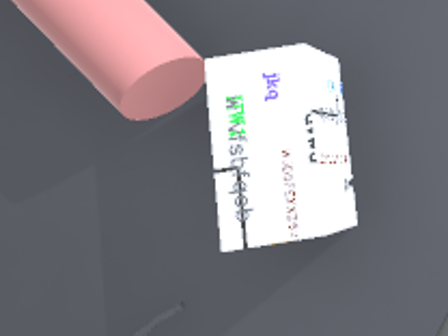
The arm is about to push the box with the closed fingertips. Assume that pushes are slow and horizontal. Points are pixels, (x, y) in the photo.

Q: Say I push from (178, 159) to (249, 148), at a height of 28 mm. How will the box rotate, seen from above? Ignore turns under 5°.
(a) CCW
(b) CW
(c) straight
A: c
